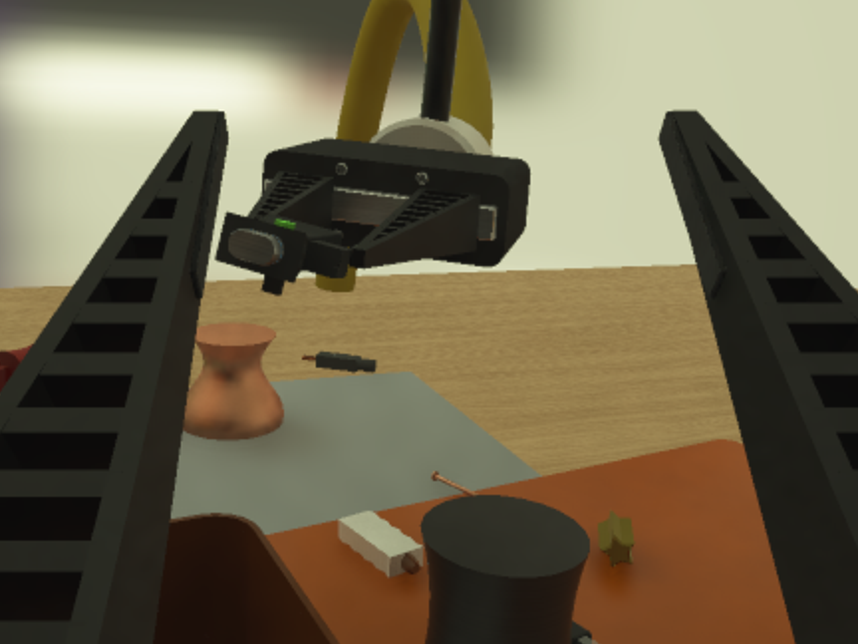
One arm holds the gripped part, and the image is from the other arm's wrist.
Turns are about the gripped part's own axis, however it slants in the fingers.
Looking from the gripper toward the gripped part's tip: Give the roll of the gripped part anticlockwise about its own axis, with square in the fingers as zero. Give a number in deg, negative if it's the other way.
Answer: 7
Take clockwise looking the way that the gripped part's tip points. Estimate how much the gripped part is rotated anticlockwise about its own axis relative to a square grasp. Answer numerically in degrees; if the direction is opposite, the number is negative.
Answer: 7
